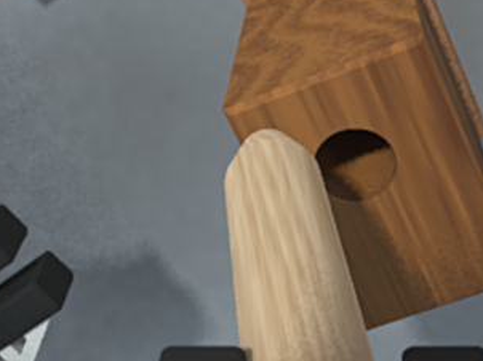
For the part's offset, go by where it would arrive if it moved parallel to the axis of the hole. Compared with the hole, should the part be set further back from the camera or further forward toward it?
Further back
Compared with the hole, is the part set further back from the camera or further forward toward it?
Further forward
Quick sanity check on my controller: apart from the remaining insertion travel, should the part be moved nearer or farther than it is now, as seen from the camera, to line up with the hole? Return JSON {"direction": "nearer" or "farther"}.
{"direction": "farther"}
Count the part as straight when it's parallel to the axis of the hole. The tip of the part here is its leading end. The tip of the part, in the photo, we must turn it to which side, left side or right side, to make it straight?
right
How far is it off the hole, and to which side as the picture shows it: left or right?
13.4 mm to the left
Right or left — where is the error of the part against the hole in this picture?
Left
